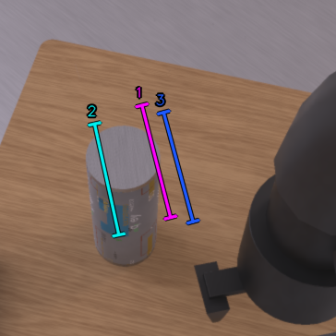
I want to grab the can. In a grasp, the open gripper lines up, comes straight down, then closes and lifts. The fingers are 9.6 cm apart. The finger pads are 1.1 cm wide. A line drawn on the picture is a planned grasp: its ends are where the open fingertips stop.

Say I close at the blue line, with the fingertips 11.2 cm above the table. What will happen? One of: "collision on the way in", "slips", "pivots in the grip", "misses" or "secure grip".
misses
